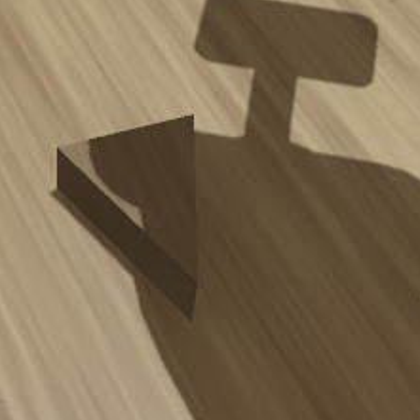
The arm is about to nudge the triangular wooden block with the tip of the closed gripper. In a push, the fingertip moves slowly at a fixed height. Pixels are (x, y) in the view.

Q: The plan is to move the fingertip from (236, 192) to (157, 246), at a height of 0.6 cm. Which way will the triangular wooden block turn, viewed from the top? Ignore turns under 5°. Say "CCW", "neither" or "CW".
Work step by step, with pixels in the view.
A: In the view, it goes mostly left.
The center of mass is at (146, 198). Projected to the push's height, it's at (145, 206).
The push's line passes below the center of mass.
Pushing left, below the center of mass, turns it clockwise.
Answer: CW
